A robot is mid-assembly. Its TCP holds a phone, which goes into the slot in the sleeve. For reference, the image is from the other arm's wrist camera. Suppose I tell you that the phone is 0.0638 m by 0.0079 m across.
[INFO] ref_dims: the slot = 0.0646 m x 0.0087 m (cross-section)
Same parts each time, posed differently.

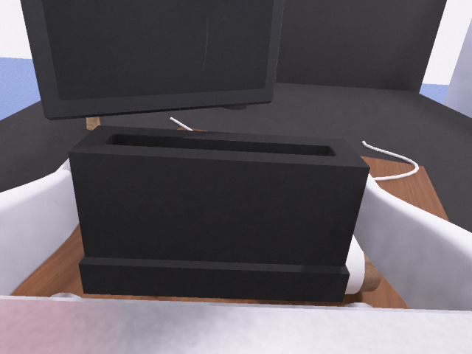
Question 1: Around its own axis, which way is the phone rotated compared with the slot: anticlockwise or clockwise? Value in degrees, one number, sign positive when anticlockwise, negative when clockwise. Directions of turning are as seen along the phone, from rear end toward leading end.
25
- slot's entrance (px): (222, 144)
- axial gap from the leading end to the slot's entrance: 0.0089 m

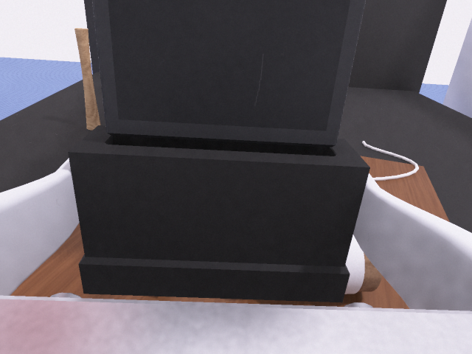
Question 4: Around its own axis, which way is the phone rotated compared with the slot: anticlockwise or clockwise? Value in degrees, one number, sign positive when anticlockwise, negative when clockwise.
0
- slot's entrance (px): (222, 144)
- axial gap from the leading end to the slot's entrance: 0.0020 m

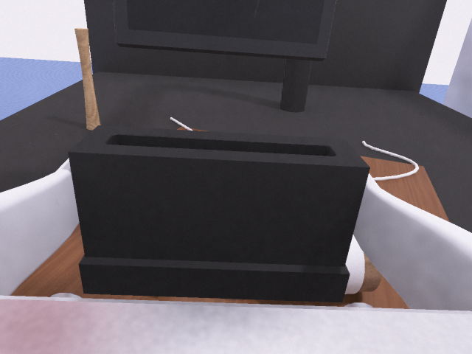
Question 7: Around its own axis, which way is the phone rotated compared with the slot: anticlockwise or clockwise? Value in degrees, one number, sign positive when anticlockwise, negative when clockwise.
5
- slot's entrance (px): (222, 144)
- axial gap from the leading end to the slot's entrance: 0.0228 m

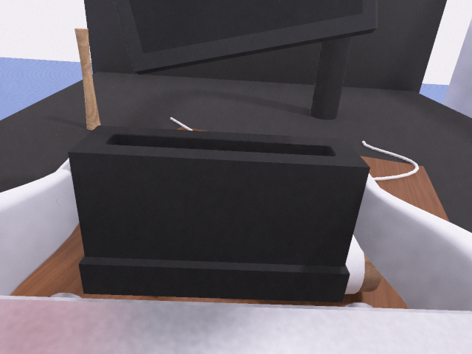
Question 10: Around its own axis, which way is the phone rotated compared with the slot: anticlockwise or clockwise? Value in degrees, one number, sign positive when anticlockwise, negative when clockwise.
0
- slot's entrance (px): (222, 144)
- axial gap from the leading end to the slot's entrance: 0.0250 m

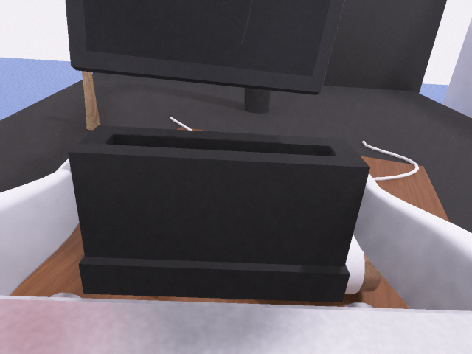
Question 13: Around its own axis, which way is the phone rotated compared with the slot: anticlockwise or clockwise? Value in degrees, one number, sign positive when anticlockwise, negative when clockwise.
8
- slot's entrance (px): (222, 144)
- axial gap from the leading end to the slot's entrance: 0.0178 m

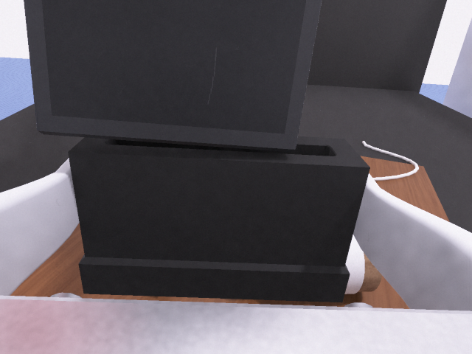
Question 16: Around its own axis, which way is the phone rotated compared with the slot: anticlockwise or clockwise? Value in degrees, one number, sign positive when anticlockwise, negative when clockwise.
5
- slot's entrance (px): (222, 144)
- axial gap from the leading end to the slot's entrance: 0.0036 m

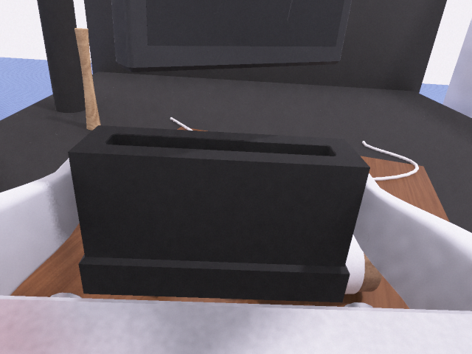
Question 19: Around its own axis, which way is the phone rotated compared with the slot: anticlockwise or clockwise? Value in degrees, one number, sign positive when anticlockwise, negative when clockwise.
35
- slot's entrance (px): (222, 144)
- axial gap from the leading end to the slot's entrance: 0.0228 m

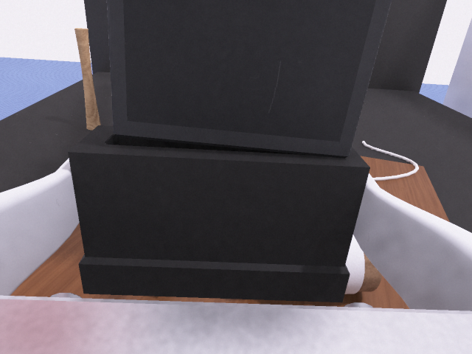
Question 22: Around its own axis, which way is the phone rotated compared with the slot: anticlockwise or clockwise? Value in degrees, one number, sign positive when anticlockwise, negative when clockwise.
0
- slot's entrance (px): (222, 144)
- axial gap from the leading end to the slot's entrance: 0.0016 m
